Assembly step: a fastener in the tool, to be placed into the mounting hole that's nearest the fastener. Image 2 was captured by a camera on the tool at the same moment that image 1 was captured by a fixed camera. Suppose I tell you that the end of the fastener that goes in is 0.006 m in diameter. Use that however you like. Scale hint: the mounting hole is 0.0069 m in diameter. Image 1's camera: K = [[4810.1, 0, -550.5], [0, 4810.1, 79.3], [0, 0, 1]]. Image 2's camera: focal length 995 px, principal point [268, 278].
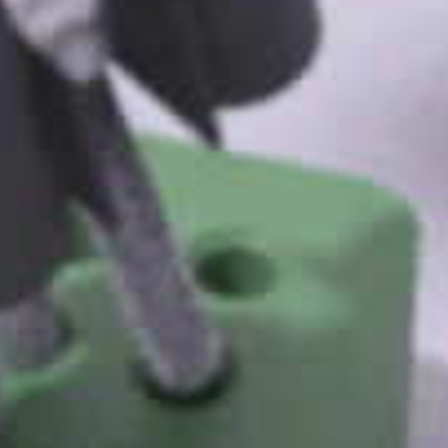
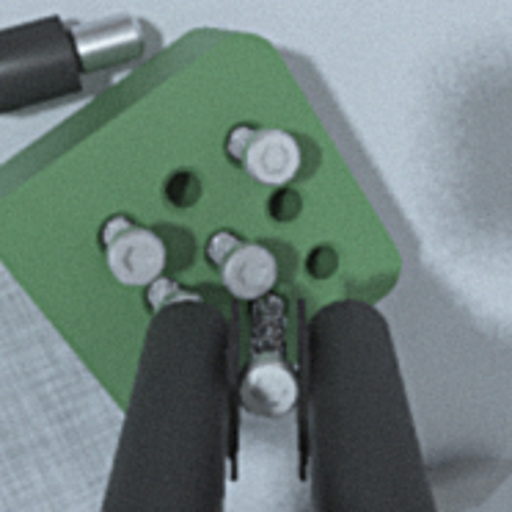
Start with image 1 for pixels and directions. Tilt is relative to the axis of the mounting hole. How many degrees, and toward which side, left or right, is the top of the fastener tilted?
14.4 degrees, left
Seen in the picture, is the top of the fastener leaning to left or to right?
left
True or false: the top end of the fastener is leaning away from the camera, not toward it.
False
